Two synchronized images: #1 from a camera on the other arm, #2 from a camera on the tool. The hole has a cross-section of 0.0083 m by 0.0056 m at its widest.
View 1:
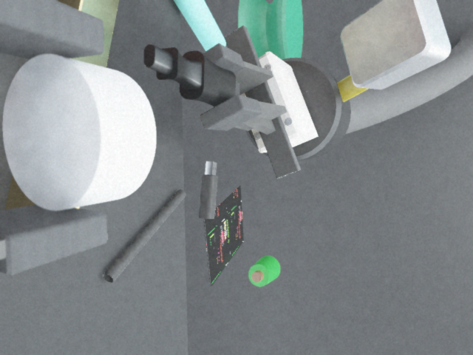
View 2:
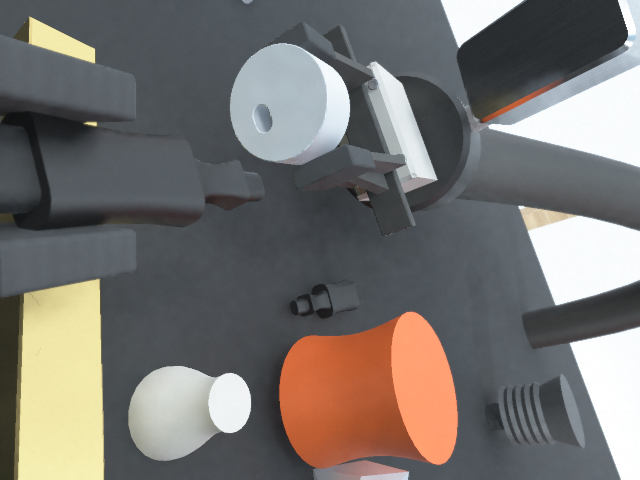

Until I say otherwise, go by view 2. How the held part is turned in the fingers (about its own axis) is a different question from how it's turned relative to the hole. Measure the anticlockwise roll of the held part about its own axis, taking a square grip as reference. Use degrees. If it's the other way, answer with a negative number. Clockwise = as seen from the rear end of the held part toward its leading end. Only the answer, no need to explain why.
24

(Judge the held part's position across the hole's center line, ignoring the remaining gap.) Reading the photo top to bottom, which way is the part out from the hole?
Toward the bottom

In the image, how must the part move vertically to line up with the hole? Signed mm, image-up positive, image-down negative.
+18.3 mm

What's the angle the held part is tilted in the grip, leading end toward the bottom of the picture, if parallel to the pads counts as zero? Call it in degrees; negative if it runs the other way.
1

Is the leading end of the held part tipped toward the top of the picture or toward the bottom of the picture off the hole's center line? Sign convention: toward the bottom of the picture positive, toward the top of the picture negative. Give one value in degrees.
1

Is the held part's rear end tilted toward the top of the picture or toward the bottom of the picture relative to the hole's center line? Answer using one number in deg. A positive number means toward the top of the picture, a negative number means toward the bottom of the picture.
1

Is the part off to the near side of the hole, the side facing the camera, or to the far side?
near

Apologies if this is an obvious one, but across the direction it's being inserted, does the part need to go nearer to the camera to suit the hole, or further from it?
further

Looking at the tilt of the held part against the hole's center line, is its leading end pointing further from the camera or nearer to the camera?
nearer

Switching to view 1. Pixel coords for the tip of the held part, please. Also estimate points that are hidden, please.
x=149, y=55

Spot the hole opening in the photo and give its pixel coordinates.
x=91, y=128

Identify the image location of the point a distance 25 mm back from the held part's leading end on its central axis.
x=192, y=75

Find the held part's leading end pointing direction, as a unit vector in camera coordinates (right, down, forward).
[-0.40, 0.04, -0.91]

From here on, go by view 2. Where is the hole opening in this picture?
x=262, y=118

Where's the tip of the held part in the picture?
x=256, y=187

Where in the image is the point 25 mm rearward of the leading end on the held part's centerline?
x=178, y=181

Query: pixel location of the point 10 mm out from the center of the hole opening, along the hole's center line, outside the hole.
x=242, y=112

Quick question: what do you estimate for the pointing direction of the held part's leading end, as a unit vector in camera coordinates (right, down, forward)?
[0.50, -0.06, 0.87]

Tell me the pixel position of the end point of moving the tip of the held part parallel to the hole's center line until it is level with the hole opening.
x=294, y=188

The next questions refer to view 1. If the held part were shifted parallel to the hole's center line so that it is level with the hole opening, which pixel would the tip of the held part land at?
x=96, y=36
